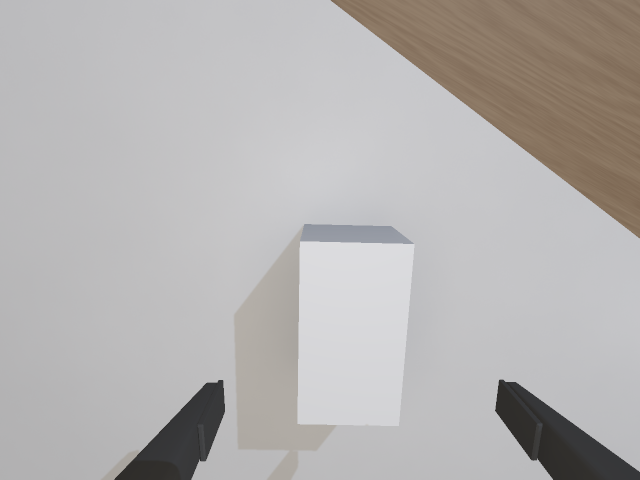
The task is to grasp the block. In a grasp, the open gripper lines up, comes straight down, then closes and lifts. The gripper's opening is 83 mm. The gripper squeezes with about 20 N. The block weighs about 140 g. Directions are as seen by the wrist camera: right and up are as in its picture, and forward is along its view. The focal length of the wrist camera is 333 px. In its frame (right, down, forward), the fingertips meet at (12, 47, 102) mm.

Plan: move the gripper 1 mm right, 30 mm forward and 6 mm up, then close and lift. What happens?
The fingers miss it, and close on air.
